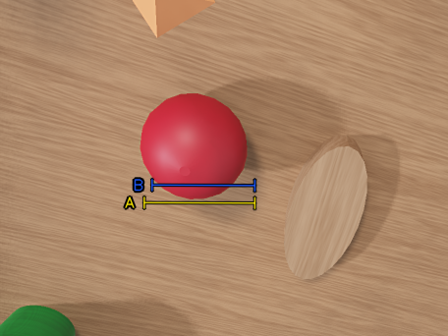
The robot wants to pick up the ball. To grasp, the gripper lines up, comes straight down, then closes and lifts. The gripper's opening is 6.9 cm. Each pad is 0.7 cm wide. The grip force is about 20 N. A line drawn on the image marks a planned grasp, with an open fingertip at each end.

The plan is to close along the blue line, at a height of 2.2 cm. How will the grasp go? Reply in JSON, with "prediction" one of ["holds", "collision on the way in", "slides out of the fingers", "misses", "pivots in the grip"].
{"prediction": "slides out of the fingers"}
